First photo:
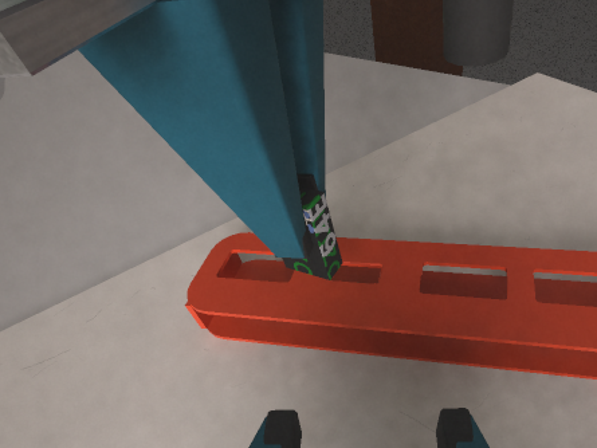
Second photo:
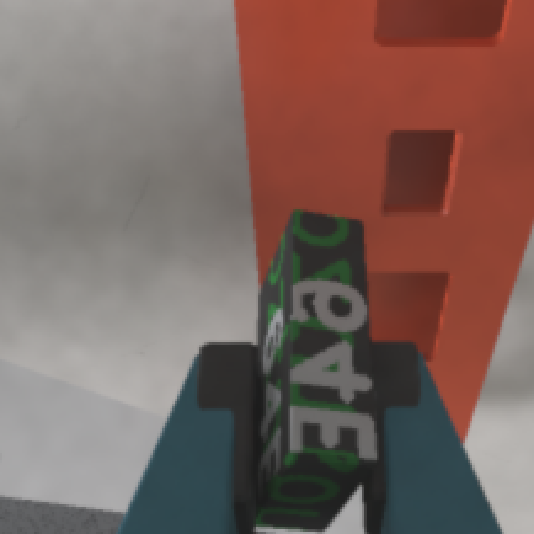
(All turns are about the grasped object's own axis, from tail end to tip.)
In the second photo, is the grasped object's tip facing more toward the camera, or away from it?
Away
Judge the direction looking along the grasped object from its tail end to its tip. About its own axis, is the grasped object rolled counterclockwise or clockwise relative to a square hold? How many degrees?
16° clockwise
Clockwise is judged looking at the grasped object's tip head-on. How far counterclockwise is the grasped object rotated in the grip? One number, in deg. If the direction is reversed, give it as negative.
16
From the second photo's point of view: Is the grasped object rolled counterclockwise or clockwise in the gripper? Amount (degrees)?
16° clockwise
